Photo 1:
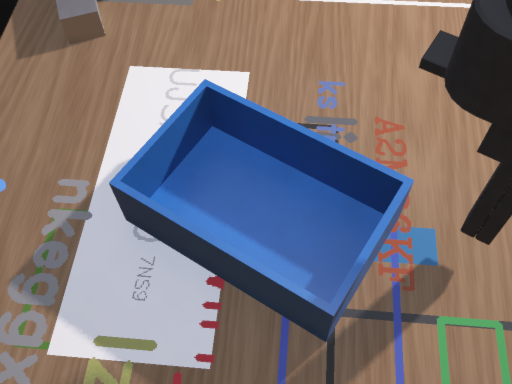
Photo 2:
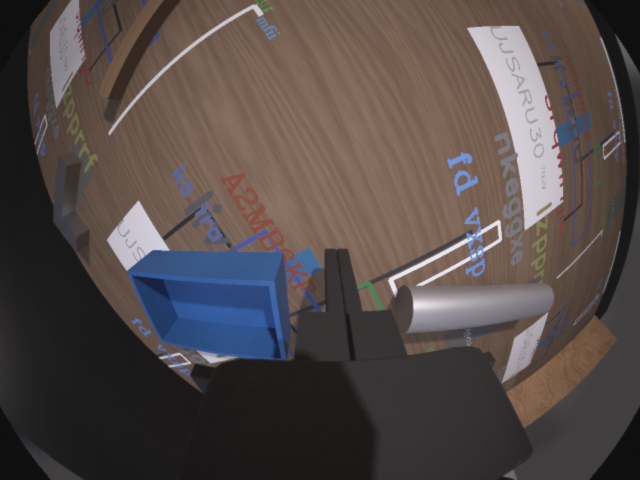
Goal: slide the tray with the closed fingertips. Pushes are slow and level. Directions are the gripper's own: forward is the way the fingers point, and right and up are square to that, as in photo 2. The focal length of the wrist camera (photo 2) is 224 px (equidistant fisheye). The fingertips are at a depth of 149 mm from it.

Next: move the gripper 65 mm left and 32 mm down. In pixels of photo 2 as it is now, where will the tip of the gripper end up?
[249, 294]

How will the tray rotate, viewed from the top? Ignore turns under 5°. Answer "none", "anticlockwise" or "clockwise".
none
